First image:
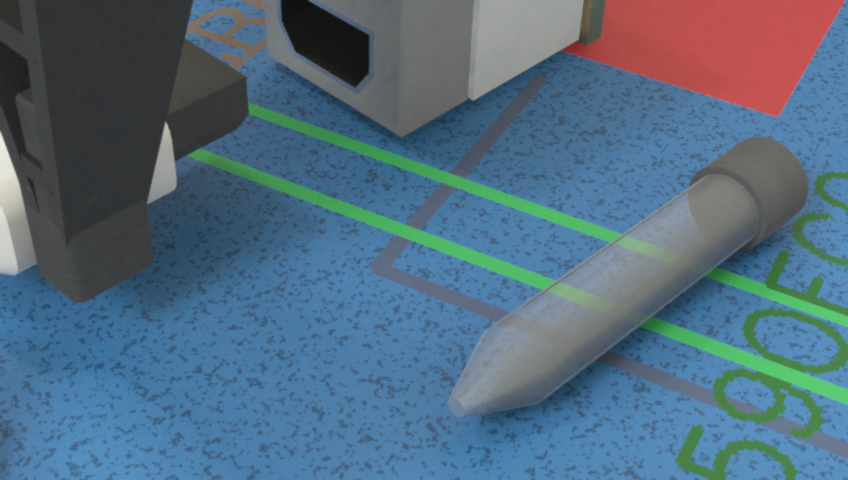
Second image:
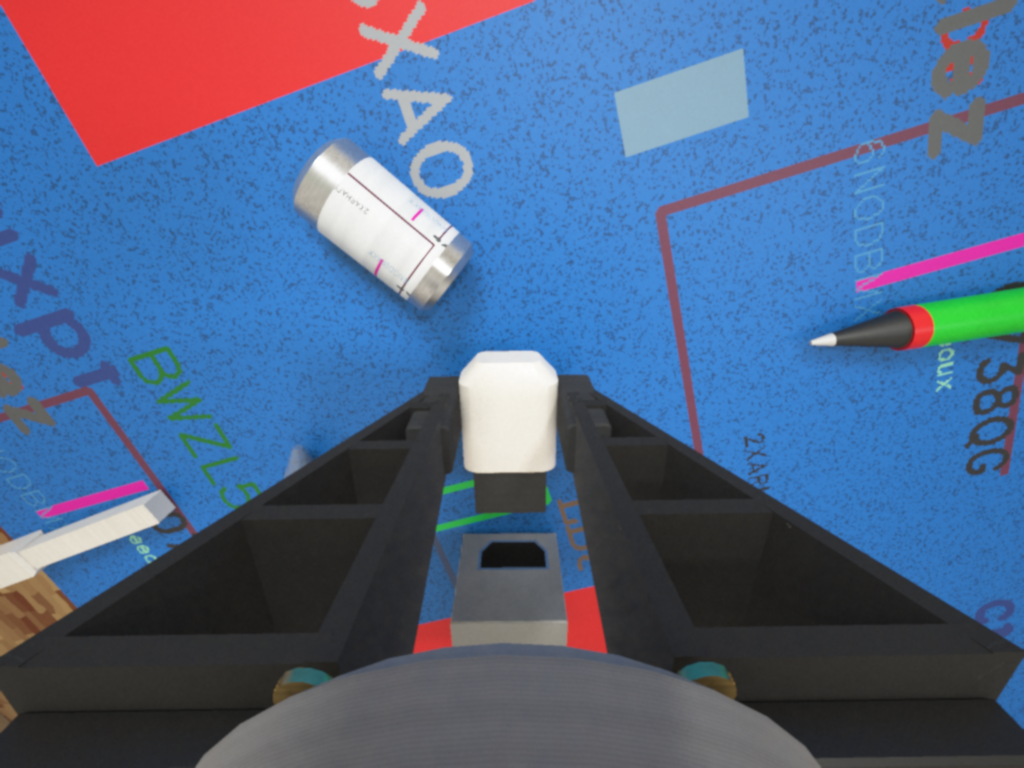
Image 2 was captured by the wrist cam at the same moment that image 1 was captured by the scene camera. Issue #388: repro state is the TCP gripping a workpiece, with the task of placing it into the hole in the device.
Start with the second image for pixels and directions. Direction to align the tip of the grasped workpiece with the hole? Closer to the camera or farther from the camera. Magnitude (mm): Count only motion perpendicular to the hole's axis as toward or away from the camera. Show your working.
The second image: tip at (510, 501), hole at (513, 554)
The first image: tip at (205, 78), hole at (324, 39)
Let g be the gap along the axis, d the offset away from the second image's camera, and s the offset to the right in the second image
s ≈ -0.6 mm
In the second image it looks 16.8 mm out along the axis: 0.72 g + 0.69 d = 16.8
In the first image it looks -3.0 mm across the axis (down is positive): 0.77 d - 0.63 s = -3.0
Solving: g = 27.5 mm, d = -4.4 mm
Answer: 4.4 mm farther
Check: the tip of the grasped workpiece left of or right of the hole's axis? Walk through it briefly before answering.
Tip at (510, 501), hole at (513, 554)
Gap along the axis ≈ 27.5 mm
Pushed straight in, it lands at (511, 563)
Its miss has a component of 1.7 px left
Scale that way ≈ 2.7 px/mm
Offset = 1.7 / 2.7 = 0.6 mm
Answer: left
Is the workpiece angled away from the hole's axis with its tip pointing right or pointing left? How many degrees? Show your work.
Tip at (510, 501)
50 mm back along its center line: (508, 364)
If it were straight, that would be at (508, 364)
The difference has a component of 0.0 px left
At about 3.36 px/mm, that's 0.0 / 3.36 = 0.0 mm
Its back end leans asin(0.0 / 50) = 0° that way
Answer: 0°
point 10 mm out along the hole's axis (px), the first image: (282, 60)
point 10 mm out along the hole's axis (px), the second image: (512, 533)
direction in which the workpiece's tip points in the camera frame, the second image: [0.01, 0.92, 0.39]
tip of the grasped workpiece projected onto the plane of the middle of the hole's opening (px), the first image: (326, 20)
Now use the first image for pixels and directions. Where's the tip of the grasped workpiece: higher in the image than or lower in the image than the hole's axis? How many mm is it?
3.0 mm higher
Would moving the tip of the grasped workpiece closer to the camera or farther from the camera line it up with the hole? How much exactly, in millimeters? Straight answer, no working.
3.2 mm farther
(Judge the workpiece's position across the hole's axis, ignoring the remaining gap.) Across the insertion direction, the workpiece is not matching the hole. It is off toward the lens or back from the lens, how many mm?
Toward the lens, 3.2 mm.
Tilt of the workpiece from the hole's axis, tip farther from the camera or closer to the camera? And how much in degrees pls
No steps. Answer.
0°
